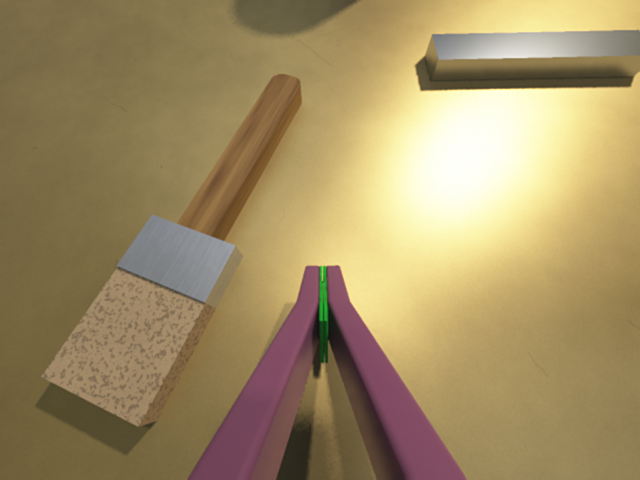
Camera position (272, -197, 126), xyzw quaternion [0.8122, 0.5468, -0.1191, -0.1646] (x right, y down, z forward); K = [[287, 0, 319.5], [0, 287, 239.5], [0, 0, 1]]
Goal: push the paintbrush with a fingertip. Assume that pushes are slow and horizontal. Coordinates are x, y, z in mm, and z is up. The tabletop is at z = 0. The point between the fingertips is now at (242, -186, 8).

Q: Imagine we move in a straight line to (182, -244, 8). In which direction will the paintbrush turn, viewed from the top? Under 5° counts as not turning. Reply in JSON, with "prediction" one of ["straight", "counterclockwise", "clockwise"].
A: {"prediction": "straight"}

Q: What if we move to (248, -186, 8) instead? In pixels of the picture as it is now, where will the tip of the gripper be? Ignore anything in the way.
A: (327, 295)
